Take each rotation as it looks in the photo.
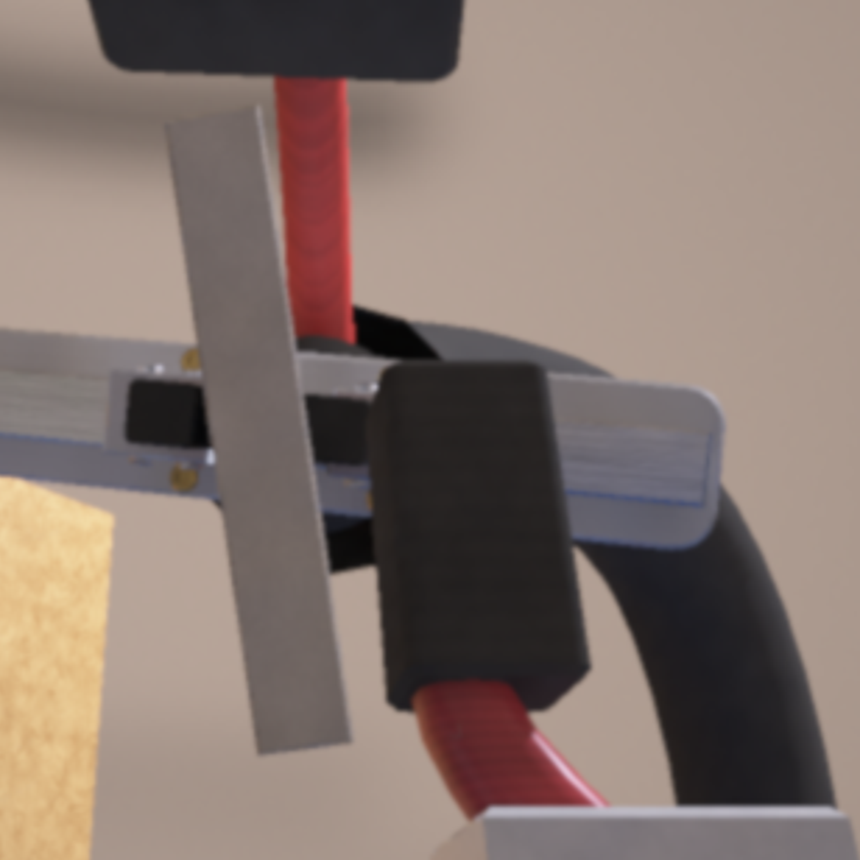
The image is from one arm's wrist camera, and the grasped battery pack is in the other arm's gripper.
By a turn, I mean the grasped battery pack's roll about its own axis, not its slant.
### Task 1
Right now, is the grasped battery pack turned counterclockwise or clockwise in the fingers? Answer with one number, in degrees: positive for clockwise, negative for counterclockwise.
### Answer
-14.2
